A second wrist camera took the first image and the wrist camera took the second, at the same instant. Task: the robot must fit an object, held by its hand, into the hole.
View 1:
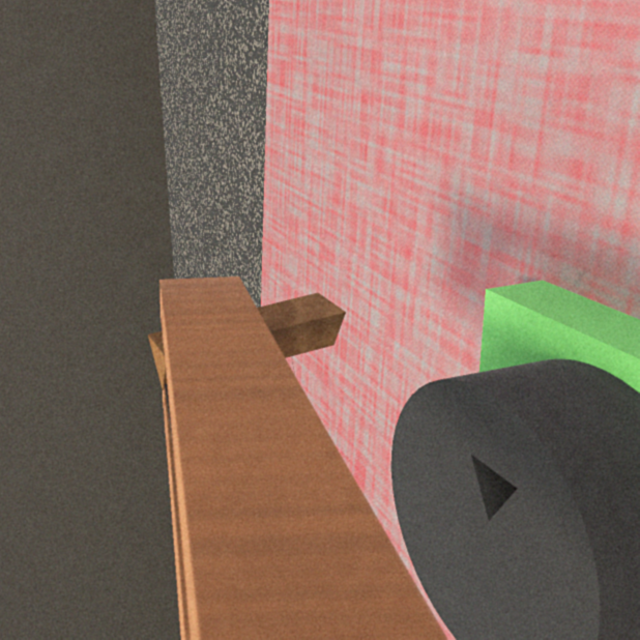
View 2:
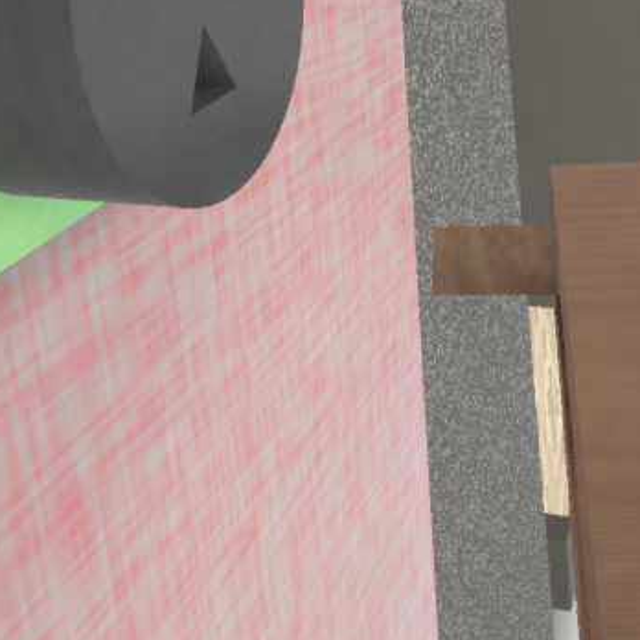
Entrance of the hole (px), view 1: x=491, y=487
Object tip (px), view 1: x=332, y=316
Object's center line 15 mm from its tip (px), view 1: x=233, y=341
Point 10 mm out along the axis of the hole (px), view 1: x=431, y=501
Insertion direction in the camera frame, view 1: [0.96, -0.12, 0.24]
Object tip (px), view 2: x=439, y=262
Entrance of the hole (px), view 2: x=210, y=75
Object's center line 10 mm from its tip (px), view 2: x=521, y=261
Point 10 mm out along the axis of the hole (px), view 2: x=297, y=79
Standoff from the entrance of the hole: 20.0 mm
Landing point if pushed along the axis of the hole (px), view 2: x=283, y=249
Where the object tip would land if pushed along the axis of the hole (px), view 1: x=455, y=297

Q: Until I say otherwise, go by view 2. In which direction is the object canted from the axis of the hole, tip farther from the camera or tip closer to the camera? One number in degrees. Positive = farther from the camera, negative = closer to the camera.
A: 1.7

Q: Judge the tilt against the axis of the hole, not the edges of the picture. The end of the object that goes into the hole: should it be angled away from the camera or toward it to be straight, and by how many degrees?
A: Toward the camera, 1.7°

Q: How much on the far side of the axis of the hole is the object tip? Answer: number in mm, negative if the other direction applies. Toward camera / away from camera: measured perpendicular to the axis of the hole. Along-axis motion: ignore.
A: 20.0

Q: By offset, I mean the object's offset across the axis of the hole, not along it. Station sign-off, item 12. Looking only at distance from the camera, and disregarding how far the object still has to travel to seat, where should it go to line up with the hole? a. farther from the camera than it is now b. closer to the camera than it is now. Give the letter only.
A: b

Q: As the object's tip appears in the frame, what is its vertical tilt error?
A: Tip tilted down

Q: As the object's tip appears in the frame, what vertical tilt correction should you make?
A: Tip tilted up

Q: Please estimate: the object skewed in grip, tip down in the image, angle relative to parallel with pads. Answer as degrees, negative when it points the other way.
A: 5.7
